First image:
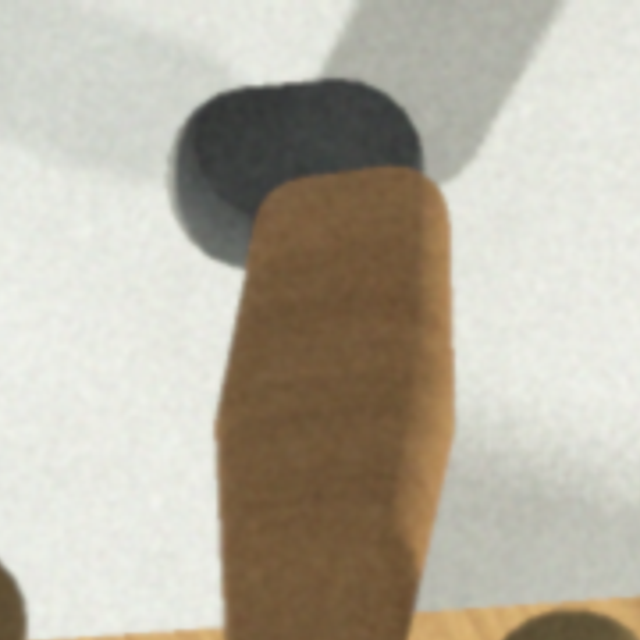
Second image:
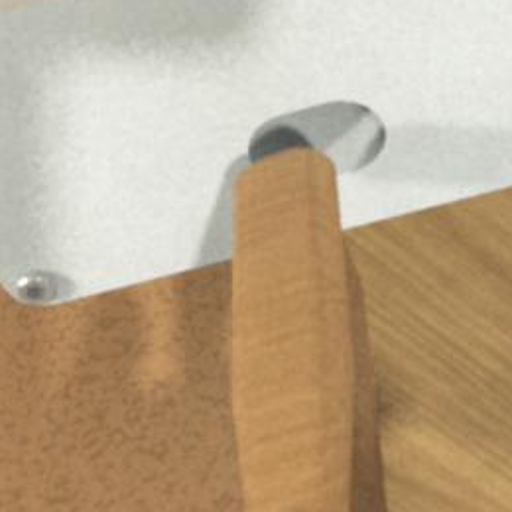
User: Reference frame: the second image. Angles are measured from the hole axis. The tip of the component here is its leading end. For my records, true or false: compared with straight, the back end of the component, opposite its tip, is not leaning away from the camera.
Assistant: True
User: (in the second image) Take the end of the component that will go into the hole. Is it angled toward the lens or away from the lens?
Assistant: Away from the lens
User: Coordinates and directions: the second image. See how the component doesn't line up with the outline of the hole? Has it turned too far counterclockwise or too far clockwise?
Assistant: counterclockwise
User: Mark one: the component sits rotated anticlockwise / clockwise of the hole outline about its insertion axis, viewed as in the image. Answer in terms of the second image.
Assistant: anticlockwise
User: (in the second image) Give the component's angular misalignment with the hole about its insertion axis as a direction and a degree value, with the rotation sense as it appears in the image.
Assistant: anticlockwise 3.3 deg
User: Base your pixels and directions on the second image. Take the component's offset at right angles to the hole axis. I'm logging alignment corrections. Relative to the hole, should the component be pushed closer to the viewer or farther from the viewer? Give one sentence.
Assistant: It should be pushed farther from the viewer.
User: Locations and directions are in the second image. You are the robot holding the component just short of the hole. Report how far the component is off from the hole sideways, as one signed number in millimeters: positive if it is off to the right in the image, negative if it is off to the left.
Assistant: -5 mm
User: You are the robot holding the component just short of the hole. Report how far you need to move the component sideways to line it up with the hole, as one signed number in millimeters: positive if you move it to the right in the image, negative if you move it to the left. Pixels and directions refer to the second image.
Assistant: +5 mm
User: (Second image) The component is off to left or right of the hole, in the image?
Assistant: Left
